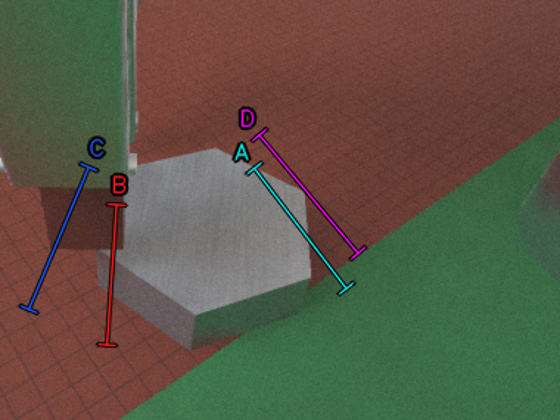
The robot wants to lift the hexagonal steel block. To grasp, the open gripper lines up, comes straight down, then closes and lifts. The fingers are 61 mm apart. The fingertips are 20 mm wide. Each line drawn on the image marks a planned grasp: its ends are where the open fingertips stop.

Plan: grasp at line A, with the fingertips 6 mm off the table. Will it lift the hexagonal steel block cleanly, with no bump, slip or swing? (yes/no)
no
